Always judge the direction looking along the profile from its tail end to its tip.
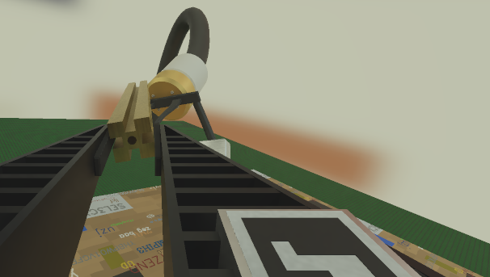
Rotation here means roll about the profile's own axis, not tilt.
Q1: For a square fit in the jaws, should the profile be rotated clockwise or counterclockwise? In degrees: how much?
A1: Clockwise, 9 degrees
